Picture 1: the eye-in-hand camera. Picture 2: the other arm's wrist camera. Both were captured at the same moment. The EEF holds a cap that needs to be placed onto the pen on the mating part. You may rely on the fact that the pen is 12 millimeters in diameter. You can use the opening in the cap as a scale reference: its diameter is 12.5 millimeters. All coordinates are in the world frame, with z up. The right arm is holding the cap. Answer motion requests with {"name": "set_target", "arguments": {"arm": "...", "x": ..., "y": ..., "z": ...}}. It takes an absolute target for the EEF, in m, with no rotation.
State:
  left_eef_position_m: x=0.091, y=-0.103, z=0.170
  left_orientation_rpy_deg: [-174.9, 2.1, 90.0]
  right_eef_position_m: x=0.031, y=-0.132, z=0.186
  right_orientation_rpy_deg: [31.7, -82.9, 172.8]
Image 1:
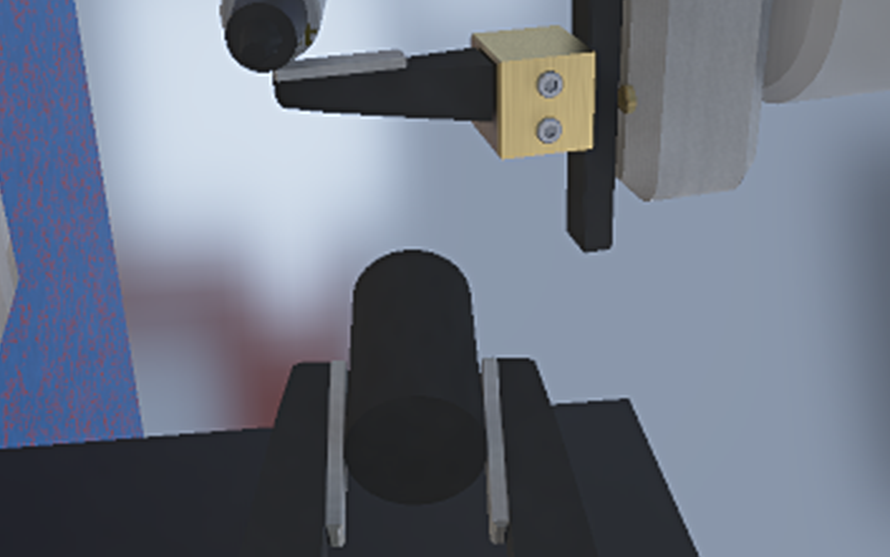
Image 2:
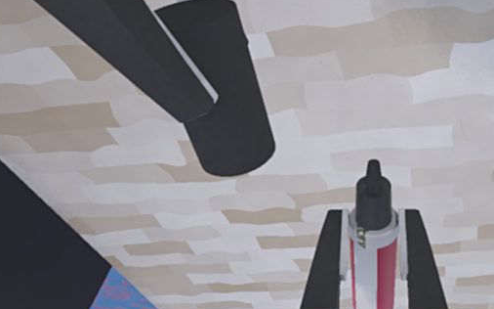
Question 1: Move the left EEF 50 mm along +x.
{"name": "set_target", "arguments": {"arm": "left", "x": 0.141, "y": -0.103, "z": 0.170}}
